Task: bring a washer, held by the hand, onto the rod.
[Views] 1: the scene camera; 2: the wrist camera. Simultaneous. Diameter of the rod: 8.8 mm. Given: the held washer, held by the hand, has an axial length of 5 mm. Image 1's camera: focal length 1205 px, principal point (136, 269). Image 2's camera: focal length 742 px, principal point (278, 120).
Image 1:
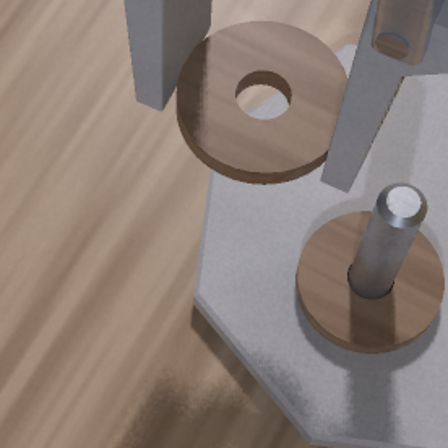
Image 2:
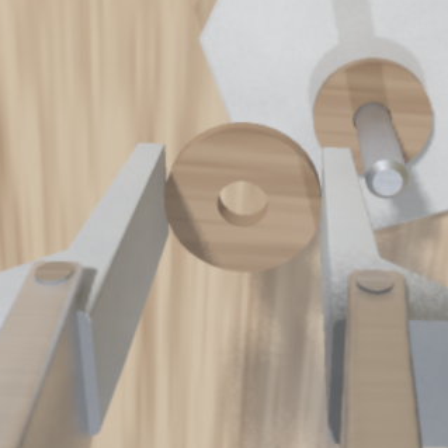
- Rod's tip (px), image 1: (403, 201)
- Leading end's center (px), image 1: (261, 108)
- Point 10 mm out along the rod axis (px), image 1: (414, 175)
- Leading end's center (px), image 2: (244, 193)
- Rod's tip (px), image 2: (387, 182)
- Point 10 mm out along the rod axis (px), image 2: (393, 205)
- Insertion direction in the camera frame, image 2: [0.03, -0.36, 0.93]
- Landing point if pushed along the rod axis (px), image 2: (247, 174)
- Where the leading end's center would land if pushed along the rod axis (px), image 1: (257, 132)

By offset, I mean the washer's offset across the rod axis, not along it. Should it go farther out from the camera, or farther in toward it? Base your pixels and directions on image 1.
Farther in toward the camera, 5.8 mm.

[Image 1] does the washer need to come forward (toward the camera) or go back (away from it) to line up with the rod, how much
forward, 5.8 mm

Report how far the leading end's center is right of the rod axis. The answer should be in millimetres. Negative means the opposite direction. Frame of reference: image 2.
-28.1

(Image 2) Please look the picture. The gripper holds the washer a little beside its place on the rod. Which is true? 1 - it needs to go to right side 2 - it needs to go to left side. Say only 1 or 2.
1
